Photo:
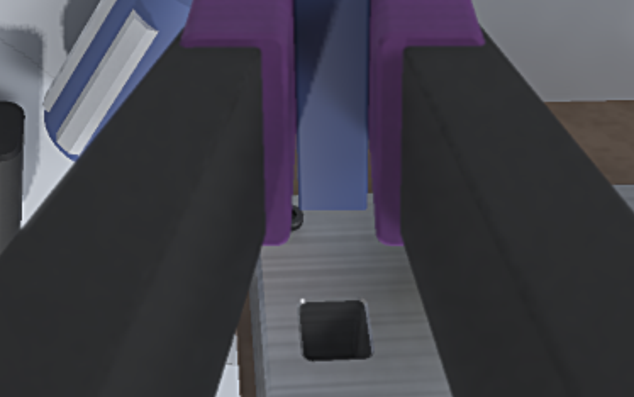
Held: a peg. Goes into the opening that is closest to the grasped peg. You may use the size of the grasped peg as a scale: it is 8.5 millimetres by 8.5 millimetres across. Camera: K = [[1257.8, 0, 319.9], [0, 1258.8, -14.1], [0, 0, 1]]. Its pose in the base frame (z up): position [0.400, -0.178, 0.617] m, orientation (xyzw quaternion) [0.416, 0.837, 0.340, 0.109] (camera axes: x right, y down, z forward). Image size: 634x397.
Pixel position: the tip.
x=332, y=184
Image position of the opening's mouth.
x=335, y=328
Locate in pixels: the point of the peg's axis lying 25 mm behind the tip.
x=331, y=35
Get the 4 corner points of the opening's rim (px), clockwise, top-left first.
x=298, y=301, x=364, y=298, x=372, y=356, x=304, y=359
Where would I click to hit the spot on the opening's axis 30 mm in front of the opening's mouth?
x=353, y=193
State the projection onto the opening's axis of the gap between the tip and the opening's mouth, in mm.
31.5 mm
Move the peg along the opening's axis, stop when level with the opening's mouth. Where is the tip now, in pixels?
x=315, y=327
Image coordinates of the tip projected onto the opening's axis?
x=354, y=185
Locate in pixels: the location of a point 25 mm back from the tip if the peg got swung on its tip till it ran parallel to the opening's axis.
x=350, y=42
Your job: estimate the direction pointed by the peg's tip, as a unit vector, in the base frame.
[0.77, 0.64, 0.05]
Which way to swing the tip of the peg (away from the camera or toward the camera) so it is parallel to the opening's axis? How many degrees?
Away, 2°
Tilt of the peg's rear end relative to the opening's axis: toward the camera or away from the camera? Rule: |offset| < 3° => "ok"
ok
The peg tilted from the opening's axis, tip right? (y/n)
Yes
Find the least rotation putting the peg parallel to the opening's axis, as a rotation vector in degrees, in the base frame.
[-2, 3, -4]
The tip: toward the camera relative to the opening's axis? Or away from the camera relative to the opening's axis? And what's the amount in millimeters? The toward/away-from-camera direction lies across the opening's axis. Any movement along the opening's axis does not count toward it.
Toward, 0.4 mm
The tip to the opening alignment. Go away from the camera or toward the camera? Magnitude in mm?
Away, 0.4 mm
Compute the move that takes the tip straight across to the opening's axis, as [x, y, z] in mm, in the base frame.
[-1.6, 2.3, 0.2]
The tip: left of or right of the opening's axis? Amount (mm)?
Left, 2.8 mm
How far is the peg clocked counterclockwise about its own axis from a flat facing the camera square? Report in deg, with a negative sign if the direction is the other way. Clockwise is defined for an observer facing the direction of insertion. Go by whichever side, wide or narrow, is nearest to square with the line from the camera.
0
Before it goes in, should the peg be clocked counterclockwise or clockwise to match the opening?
counterclockwise
